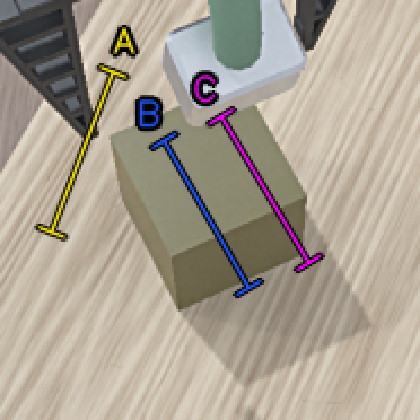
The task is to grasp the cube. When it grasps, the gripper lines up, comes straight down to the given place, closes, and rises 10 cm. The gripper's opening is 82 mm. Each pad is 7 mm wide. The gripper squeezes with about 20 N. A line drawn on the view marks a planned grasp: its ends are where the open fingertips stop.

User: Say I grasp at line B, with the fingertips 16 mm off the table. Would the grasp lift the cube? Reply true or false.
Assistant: true
